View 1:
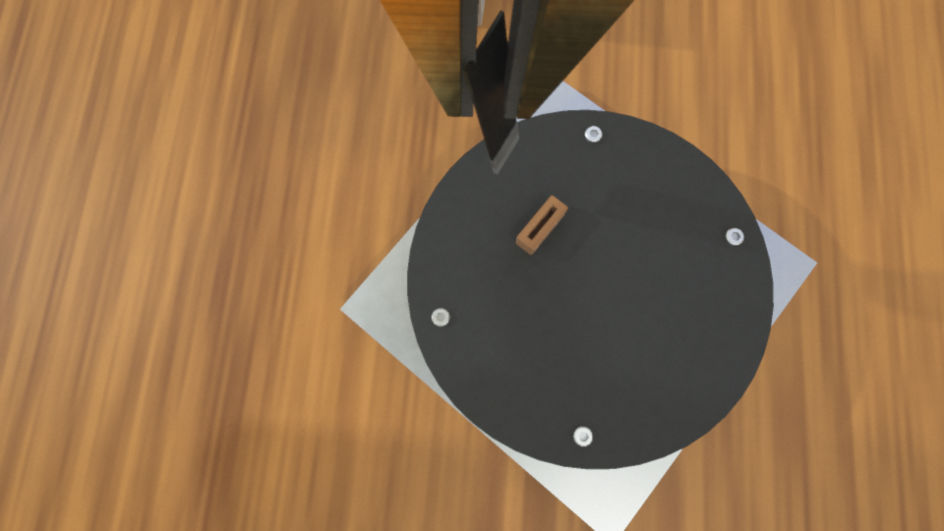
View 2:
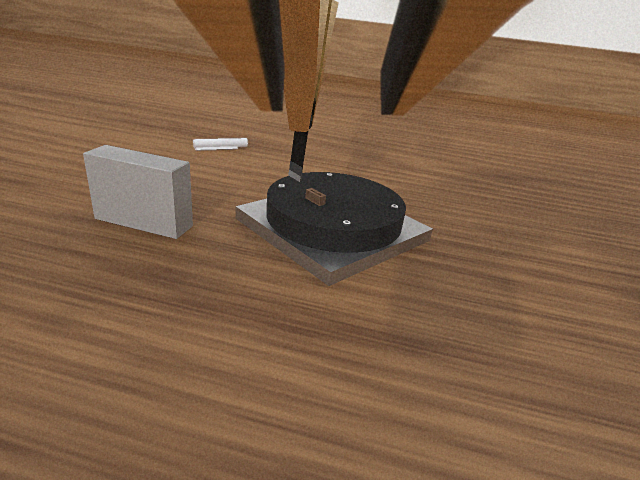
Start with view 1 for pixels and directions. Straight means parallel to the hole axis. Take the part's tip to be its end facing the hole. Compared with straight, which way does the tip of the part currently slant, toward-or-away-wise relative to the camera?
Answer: Away from the camera
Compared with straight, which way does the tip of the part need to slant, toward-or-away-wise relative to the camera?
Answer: Toward the camera
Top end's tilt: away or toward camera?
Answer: toward
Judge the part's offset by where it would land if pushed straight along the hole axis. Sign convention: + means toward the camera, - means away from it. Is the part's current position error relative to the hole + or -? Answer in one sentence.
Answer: The error is -.
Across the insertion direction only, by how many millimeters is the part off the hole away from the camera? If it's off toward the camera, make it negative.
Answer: +10.6 mm
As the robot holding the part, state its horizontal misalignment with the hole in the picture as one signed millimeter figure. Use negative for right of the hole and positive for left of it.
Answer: +12.0 mm
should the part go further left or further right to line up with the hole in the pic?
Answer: further right
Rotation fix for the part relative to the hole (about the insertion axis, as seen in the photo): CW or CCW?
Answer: CW
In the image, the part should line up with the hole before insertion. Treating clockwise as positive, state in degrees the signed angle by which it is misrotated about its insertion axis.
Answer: -8°
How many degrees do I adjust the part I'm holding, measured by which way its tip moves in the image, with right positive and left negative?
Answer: -5°
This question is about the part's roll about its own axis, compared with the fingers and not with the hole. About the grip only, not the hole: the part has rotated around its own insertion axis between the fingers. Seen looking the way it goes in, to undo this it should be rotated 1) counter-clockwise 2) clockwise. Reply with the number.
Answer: 1
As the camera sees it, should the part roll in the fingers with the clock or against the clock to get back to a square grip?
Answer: against the clock
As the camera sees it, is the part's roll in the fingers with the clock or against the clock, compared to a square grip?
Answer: with the clock
